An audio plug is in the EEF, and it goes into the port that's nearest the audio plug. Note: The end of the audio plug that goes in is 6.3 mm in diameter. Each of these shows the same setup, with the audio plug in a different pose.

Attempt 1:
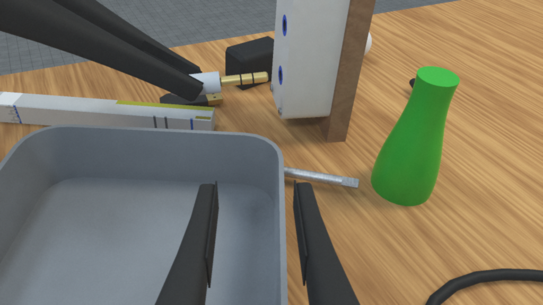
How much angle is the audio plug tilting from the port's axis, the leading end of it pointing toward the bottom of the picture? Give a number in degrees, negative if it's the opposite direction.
-4

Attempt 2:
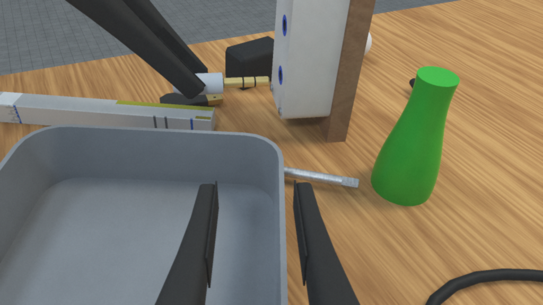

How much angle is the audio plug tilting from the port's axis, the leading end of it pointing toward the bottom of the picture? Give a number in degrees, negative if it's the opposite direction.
0

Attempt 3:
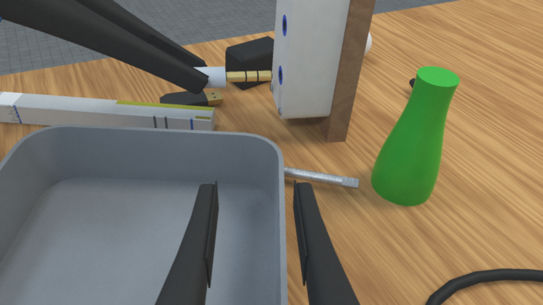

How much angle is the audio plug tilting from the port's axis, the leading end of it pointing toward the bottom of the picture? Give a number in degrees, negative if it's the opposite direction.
0

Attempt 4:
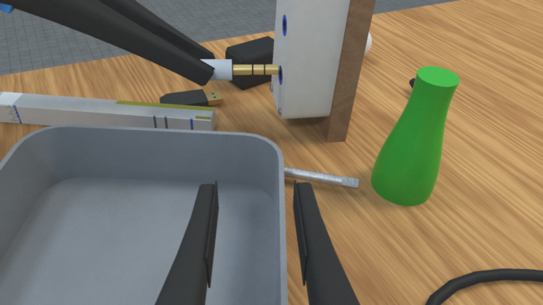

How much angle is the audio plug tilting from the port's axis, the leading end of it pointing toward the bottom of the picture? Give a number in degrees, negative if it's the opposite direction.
2
